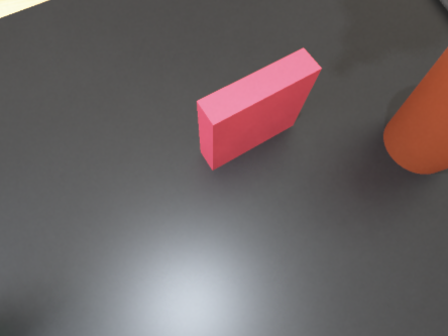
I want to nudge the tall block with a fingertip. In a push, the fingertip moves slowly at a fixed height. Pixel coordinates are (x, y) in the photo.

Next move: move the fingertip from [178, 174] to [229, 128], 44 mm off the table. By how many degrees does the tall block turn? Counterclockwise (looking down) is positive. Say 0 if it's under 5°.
0
